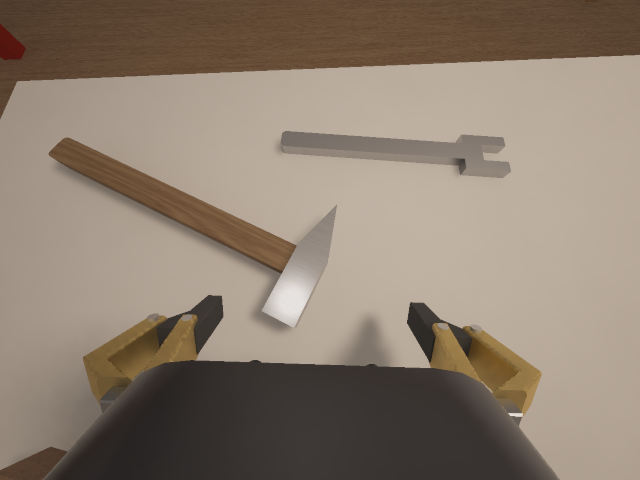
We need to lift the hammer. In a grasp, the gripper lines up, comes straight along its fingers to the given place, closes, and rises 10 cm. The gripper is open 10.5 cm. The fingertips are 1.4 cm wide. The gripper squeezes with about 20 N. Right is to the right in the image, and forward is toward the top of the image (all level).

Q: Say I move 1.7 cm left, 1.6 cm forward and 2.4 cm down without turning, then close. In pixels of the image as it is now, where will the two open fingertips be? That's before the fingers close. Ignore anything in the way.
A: (213, 284) and (368, 289)

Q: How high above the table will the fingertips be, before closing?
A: 1.0 cm

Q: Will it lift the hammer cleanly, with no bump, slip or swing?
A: Yes.
